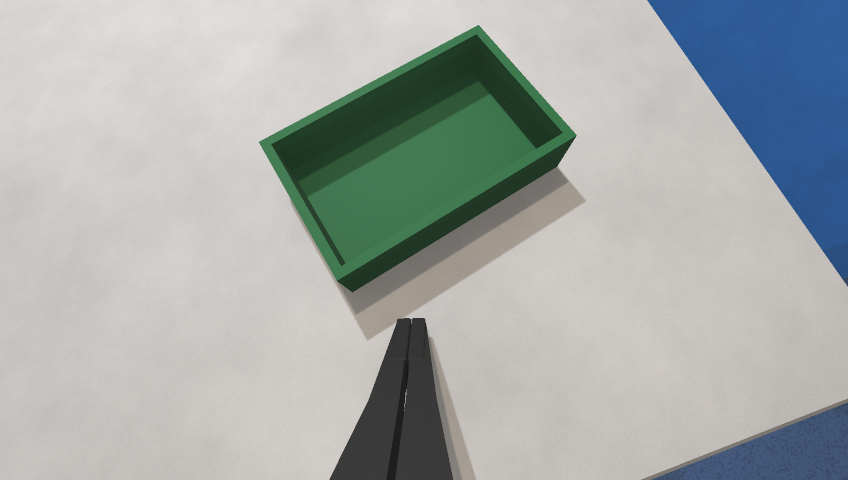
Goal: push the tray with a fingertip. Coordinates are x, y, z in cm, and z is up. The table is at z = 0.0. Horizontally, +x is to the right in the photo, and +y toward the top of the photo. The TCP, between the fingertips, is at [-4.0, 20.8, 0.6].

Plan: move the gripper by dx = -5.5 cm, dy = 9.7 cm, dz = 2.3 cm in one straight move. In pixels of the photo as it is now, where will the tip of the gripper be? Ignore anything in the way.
[282, 96]

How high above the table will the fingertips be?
2.9 cm

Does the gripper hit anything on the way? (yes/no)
yes

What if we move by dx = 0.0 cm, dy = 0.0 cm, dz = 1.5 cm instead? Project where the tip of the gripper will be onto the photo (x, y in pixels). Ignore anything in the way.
[409, 327]

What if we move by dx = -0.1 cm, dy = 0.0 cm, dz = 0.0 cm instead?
[409, 331]

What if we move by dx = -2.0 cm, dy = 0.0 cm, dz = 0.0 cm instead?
[364, 331]
